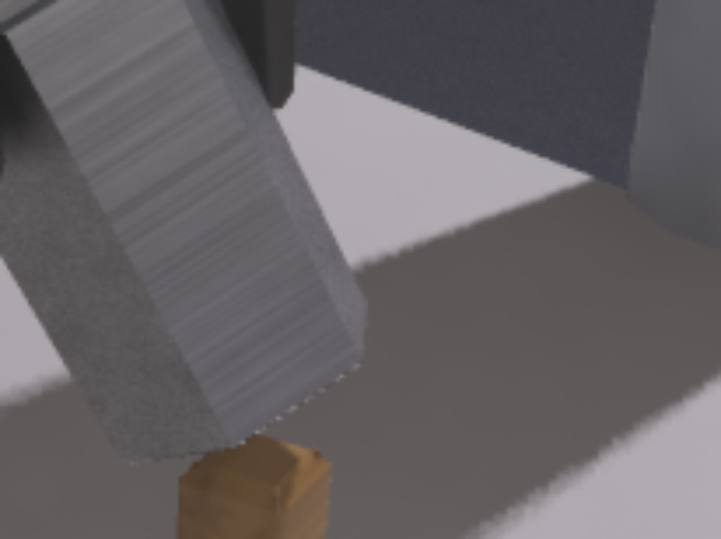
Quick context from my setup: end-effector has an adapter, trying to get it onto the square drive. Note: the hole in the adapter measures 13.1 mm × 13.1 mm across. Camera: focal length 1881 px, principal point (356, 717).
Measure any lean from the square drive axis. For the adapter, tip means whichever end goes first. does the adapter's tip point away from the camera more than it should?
no

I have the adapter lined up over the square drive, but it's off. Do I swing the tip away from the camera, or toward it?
Away from the camera.

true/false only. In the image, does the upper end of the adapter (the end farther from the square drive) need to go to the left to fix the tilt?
false

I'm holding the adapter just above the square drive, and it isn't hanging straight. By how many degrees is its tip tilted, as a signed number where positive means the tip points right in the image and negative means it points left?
30°

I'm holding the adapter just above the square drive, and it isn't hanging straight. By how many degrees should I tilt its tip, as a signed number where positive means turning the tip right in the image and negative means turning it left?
-30°

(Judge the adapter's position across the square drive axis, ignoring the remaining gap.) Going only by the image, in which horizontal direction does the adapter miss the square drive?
Leftward

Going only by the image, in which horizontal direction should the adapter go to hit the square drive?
Rightward
